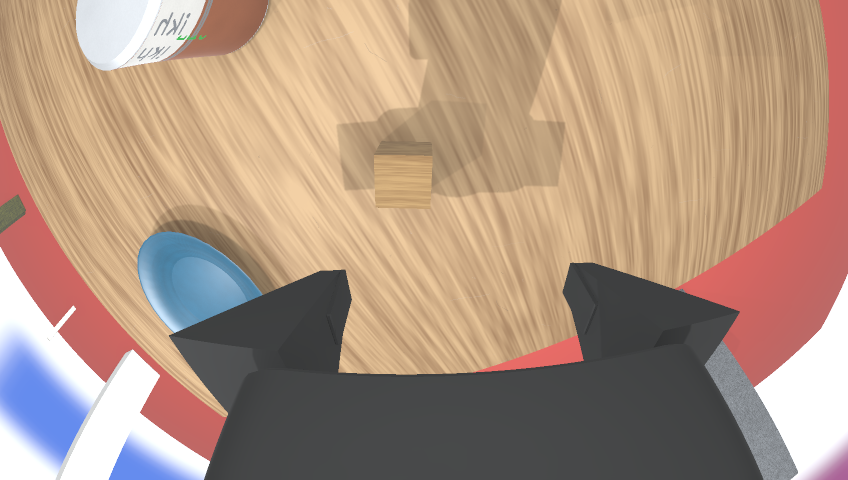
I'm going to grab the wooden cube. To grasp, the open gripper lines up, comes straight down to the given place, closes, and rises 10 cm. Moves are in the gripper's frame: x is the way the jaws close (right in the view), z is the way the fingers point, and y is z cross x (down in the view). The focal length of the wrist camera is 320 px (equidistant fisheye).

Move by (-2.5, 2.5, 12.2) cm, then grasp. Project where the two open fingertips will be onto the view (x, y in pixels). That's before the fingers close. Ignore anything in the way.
(354, 204) and (462, 200)

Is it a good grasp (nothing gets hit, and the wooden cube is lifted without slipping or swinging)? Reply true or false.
true

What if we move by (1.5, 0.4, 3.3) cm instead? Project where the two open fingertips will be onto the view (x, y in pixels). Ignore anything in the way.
(400, 244) and (568, 239)

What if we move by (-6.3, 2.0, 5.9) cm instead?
(270, 247) and (402, 244)
